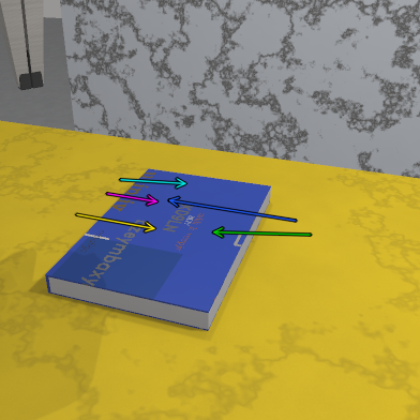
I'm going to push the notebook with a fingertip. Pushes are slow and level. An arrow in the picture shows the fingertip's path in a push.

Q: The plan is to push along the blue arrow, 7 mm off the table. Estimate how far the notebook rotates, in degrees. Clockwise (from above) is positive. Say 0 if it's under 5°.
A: -36
